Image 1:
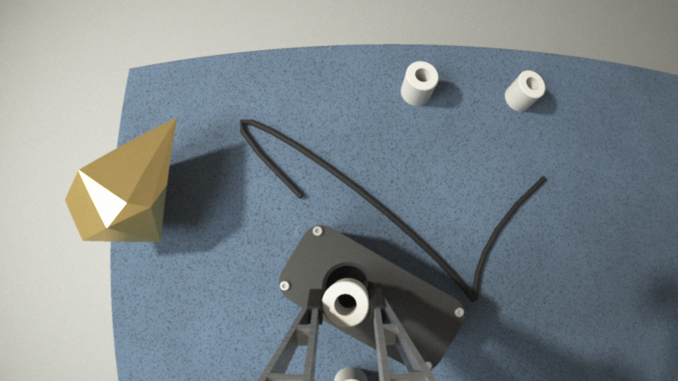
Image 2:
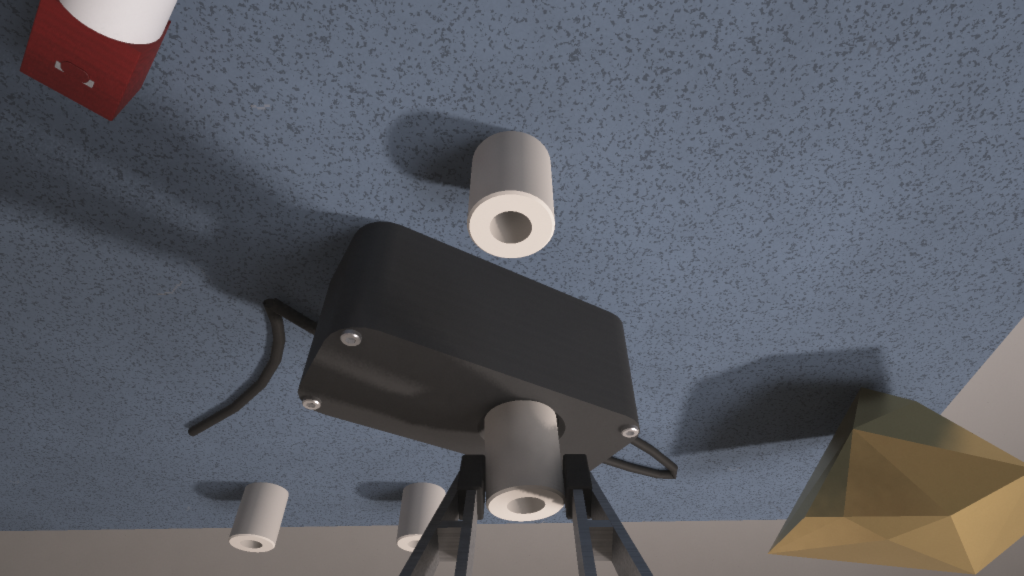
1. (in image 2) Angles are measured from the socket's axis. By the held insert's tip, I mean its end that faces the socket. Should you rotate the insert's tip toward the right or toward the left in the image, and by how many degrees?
Toward the right, 3°
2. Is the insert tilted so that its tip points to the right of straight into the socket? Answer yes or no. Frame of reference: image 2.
no
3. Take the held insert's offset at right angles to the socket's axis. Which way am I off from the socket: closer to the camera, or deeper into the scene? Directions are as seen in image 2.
Closer to the camera.
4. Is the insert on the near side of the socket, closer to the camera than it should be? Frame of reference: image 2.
Yes
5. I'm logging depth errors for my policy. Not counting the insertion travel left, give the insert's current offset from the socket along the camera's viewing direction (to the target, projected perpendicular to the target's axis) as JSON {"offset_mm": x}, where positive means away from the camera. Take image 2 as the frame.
{"offset_mm": -6}
